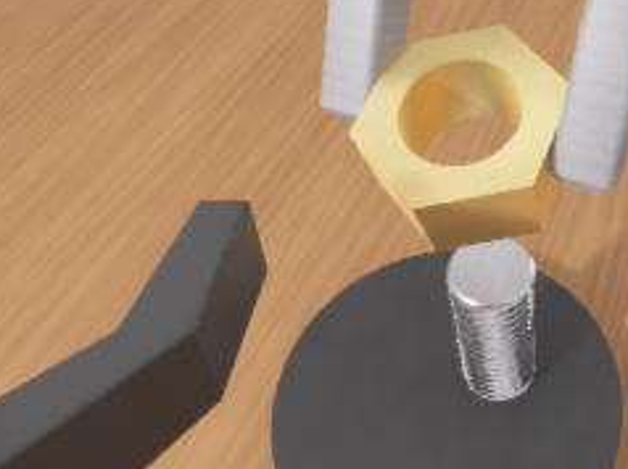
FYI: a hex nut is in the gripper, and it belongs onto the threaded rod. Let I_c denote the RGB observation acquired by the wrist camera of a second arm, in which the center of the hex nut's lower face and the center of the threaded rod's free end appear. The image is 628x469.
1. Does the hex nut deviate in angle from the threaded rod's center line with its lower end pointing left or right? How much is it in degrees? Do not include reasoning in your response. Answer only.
7.0° right
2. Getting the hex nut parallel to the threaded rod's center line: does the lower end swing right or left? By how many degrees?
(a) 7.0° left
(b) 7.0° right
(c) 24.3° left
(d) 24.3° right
a
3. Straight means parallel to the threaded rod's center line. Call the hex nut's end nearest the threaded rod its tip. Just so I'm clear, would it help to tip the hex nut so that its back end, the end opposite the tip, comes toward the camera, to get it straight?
No
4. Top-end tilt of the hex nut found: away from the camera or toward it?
The top end is tilted 11.8° toward the camera.
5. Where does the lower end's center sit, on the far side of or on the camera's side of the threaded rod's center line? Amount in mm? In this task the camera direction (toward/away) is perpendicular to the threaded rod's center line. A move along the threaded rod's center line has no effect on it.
0.6 mm to the far side
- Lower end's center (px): (477, 163)
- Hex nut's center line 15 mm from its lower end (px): (465, 126)
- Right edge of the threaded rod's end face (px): (531, 264)
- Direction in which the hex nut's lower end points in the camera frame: [0.15, 0.46, 0.88]
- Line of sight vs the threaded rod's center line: 33.9°
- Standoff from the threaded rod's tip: 40.4 mm
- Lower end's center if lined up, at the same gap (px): (481, 165)
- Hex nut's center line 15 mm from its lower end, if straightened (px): (473, 113)
